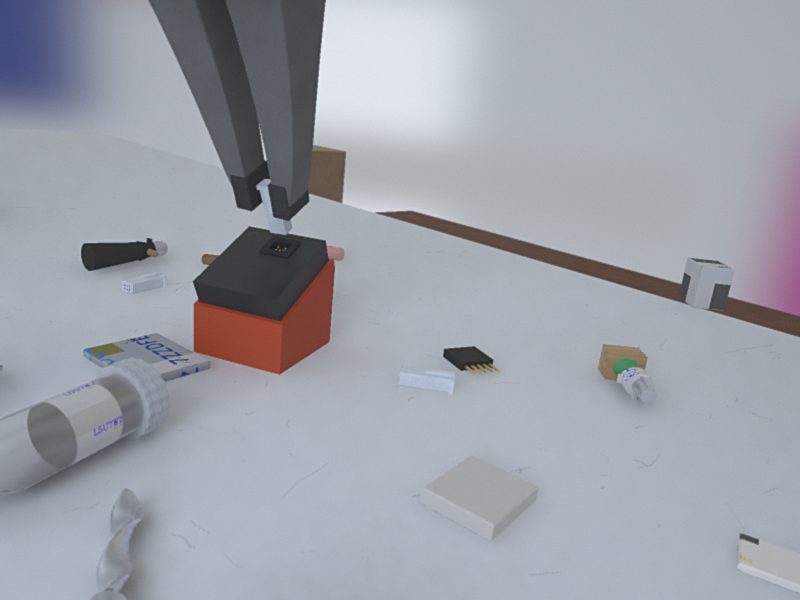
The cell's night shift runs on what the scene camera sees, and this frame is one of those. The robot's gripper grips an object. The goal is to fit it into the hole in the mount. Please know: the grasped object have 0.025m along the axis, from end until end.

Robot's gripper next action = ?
Swing the object's rear end 3° nearer to the camera, pivoting on its tip. Move the object 2 mm to the left and 2 mm nearer to the camera. Then guide it straight in.
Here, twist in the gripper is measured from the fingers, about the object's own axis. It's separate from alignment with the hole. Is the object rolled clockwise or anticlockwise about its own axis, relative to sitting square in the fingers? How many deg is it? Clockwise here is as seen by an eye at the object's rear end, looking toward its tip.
3° anticlockwise
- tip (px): (281, 230)
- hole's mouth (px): (280, 246)
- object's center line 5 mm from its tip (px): (279, 221)
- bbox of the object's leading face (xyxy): [269, 226, 293, 235]
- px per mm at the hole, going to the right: 2.1
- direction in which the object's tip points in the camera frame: [0.10, 0.80, 0.59]
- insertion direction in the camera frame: [0.05, 0.78, 0.63]
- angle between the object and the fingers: 6°
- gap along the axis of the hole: 7 mm
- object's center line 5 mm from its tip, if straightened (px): (279, 221)
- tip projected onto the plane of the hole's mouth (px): (284, 243)
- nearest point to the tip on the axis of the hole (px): (277, 233)
